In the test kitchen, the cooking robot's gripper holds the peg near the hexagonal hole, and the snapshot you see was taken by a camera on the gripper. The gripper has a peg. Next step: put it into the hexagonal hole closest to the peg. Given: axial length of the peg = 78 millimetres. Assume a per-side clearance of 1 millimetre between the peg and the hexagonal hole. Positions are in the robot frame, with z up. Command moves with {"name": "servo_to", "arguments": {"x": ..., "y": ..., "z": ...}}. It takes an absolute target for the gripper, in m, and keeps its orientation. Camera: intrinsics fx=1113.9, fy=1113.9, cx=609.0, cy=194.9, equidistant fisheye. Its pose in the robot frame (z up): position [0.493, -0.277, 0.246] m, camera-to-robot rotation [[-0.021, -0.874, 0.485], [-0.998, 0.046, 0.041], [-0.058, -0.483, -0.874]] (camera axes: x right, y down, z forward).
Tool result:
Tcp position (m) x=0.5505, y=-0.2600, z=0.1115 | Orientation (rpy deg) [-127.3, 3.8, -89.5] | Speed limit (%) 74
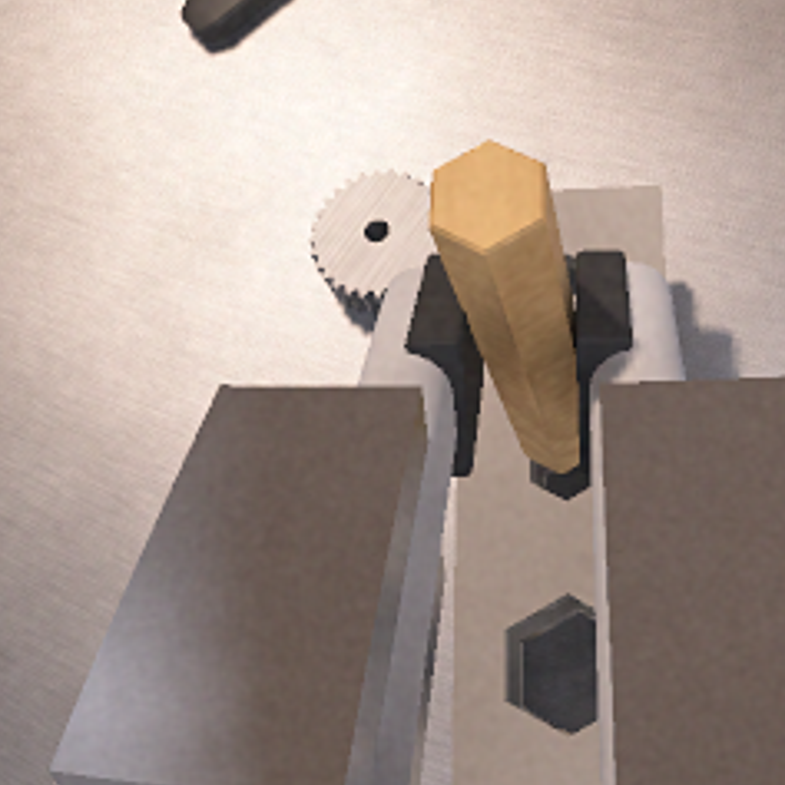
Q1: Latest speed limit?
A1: 74%

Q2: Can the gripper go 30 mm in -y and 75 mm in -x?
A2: {"name": "servo_to", "arguments": {"x": 0.4755, "y": -0.2900, "z": 0.1115}}
